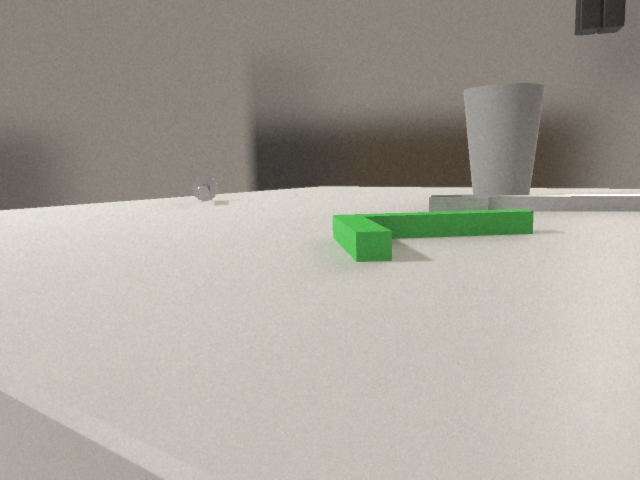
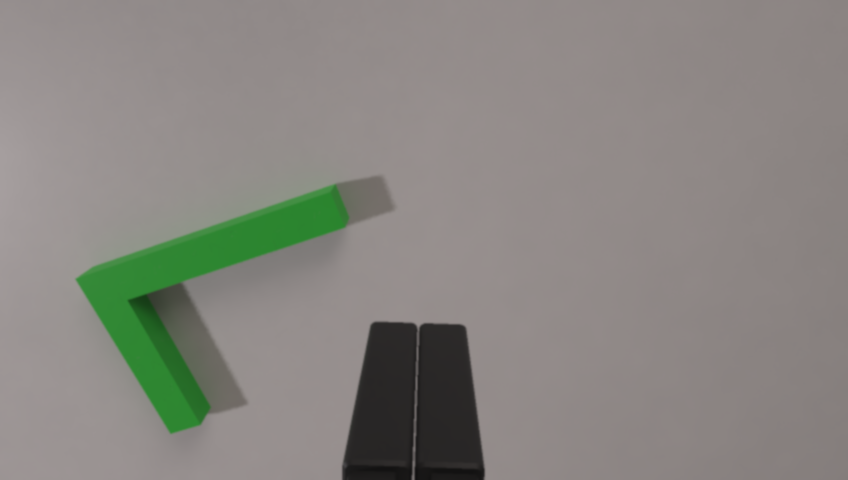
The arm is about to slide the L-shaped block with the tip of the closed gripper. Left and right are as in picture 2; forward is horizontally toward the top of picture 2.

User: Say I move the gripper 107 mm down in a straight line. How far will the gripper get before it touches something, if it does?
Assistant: About 101 mm
